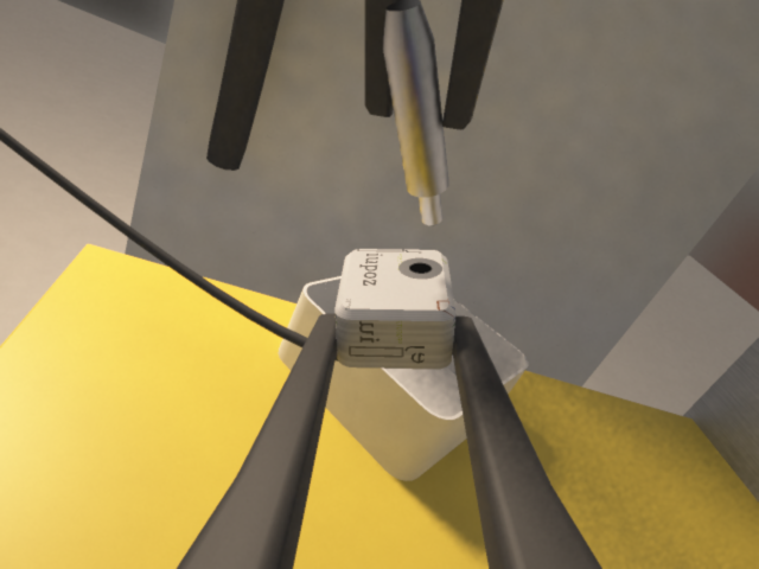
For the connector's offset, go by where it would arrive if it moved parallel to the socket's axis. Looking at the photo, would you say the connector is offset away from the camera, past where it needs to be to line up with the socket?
Yes
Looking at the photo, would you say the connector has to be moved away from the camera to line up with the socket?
No
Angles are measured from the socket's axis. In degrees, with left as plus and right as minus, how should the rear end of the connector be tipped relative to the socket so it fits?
-8.9°
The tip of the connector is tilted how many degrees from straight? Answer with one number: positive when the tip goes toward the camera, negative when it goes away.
-13.2°
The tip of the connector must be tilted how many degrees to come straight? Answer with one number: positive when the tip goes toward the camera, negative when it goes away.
+13.2°
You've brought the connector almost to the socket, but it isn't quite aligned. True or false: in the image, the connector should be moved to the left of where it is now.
True
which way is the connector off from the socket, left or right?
right
